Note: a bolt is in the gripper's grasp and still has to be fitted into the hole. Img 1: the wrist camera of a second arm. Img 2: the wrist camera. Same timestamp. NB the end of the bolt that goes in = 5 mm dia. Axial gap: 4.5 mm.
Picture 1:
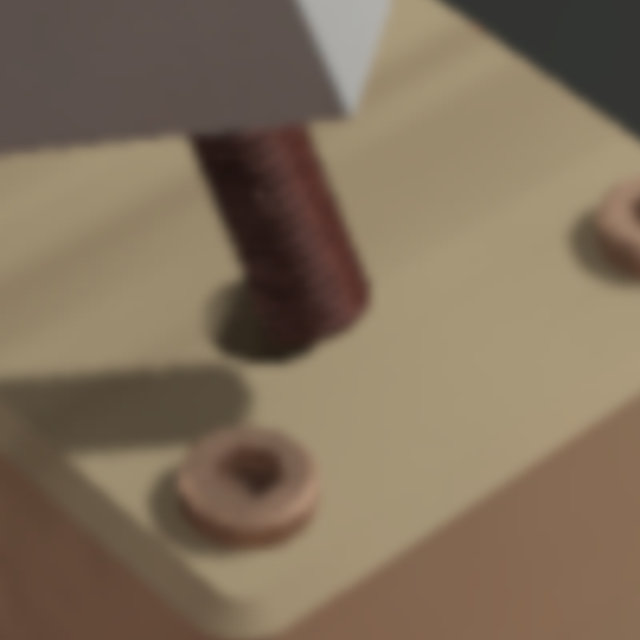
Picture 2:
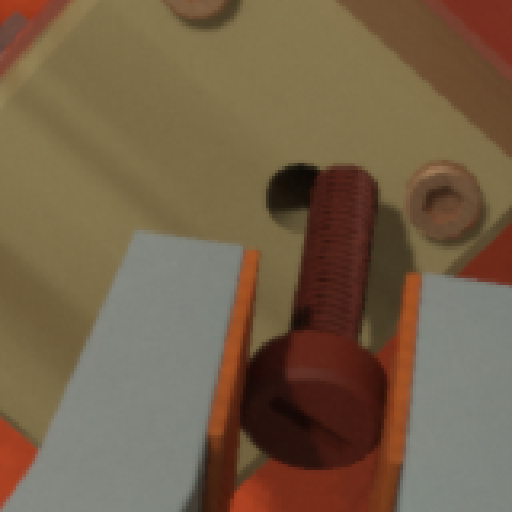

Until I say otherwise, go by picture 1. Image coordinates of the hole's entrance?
x=264, y=320
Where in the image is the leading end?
x=318, y=309
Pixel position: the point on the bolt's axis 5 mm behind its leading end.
x=283, y=221
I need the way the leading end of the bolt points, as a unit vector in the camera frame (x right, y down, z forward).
[0.30, 0.75, 0.59]
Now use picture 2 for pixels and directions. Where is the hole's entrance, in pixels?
x=301, y=198
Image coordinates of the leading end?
x=346, y=187
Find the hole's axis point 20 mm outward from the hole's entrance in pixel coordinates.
x=278, y=298
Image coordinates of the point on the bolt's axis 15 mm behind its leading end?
x=325, y=329
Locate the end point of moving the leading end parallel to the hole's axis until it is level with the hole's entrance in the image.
x=350, y=168
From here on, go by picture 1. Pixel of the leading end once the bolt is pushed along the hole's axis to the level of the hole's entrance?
x=313, y=384
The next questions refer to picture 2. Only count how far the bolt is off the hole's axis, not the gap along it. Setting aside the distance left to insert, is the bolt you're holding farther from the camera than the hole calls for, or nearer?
Nearer
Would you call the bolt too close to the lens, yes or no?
Yes
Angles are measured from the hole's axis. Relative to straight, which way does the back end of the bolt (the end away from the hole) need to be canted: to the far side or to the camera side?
Camera side
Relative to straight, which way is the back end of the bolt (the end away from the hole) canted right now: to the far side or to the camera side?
Far side
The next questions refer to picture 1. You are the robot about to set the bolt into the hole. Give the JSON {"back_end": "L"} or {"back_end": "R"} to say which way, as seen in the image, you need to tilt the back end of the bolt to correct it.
{"back_end": "R"}
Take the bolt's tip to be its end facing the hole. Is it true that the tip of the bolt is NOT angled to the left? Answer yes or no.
yes
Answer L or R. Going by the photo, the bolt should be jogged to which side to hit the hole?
L
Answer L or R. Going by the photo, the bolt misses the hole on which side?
R
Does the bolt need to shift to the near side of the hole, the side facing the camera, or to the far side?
far
